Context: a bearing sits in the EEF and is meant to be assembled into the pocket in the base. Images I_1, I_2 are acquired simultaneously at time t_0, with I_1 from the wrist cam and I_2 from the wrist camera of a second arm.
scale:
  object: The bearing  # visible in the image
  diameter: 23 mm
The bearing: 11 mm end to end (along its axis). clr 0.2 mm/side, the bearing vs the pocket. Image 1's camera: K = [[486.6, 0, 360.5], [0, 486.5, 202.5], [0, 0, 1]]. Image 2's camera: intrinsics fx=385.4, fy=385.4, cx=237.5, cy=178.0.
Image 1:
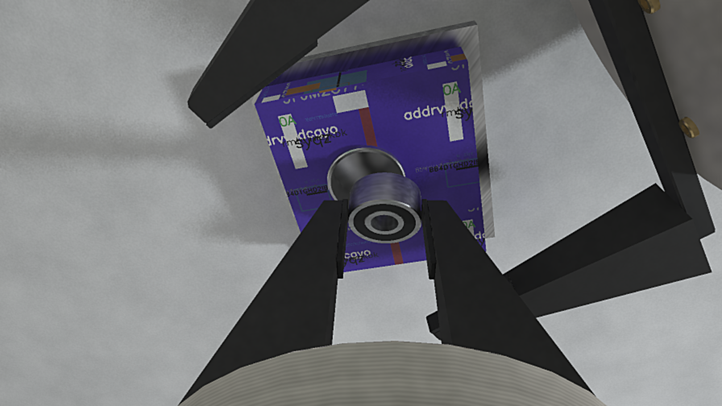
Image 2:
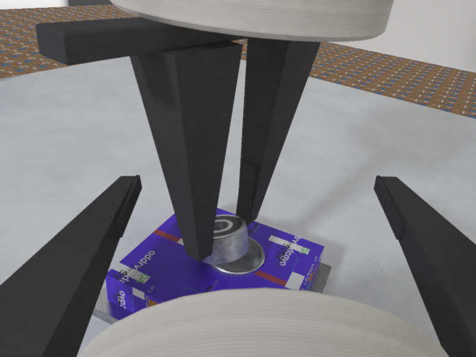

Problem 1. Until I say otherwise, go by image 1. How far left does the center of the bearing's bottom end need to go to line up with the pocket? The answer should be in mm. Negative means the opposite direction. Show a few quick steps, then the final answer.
Leading end at (385, 196), pocket at (366, 183)
Gap along the axis ≈ 3.6 mm
Pushed straight in, it lands at (385, 190)
Its miss has a component of 19.1 px right
Scale that way ≈ 3.03 px/mm
Offset = 19.1 / 3.03 = 6.3 mm
So: 6.3
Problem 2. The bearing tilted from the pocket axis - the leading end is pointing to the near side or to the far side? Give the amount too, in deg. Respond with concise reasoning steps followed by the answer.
Leading end at (385, 196)
10 mm back along its center line: (384, 220)
If it were straight, that would be at (385, 213)
The difference has a component of 7.8 px to the far side
At about 2.62 px/mm, that's 7.8 / 2.62 = 3.0 mm
Its rear end leans asin(3.0 / 10) = 17° that way, so its leading end points to the near side
So: Near side, 17°
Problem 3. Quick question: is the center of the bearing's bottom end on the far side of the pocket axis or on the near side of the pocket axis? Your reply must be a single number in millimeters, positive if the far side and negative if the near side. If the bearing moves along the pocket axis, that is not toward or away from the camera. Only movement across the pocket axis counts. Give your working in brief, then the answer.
Image 1: leading end at (385, 196), pocket at (366, 183)
Image 2: leading end at (221, 249), pocket at (235, 251)
Let g be the gap along the axis, d the offset away from image 1's camera, and s the offset to the right in image 1
s ≈ 6.3 mm
In image 1 it looks 3.9 mm out along the axis: 0.53 g + 0.85 d - 0.03 s = 3.9
In image 2 it looks 0.2 mm out along the axis: 0.76 g + 0.35 d - 0.55 s = 0.2
Solving: g = 3.7 mm, d = 2.5 mm
So: 2.5
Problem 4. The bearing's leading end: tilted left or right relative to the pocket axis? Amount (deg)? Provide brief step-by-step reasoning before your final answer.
Leading end at (385, 196)
10 mm back along its center line: (384, 220)
If it were straight, that would be at (385, 213)
The difference has a component of 1.1 px left
At about 3.23 px/mm, that's 1.1 / 3.23 = 0.3 mm
Its rear end leans asin(0.3 / 10) = 2° that way, so its leading end points right
So: Right, 2°
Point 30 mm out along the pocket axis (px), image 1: (363, 240)
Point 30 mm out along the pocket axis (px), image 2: (242, 193)
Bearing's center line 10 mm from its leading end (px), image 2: (218, 227)
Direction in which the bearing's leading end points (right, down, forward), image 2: [0.12, 0.94, 0.31]
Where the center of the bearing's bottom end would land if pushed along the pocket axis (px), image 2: (221, 256)
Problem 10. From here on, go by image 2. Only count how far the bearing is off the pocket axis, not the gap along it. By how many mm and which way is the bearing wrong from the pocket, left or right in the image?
5.7 mm left
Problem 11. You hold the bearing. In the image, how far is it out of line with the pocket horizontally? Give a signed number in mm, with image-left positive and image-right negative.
+5.7 mm
